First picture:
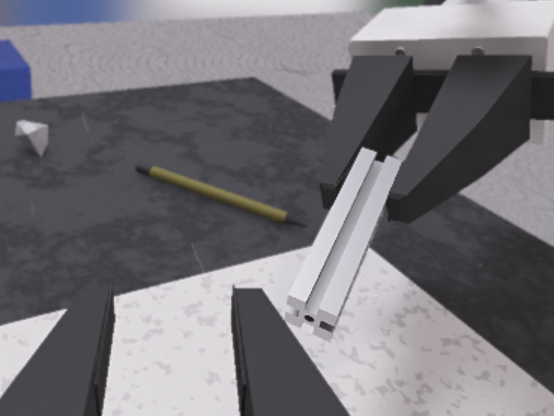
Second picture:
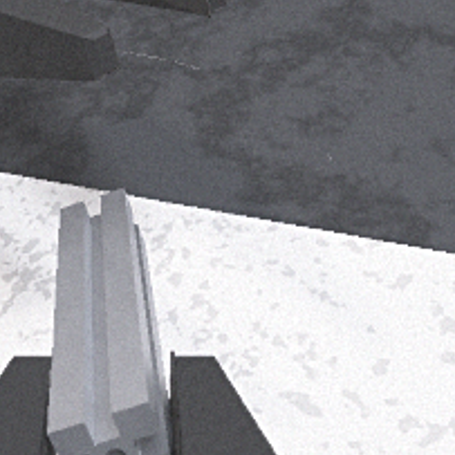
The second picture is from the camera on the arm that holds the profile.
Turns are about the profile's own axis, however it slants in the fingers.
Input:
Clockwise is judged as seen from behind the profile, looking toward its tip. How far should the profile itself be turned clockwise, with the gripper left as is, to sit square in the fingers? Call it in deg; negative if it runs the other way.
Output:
+18.9
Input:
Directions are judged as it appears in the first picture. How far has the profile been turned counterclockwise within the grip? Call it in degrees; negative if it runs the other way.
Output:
-18.9
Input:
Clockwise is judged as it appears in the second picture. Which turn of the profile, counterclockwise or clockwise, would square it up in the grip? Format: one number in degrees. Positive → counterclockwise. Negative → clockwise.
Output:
-18.9
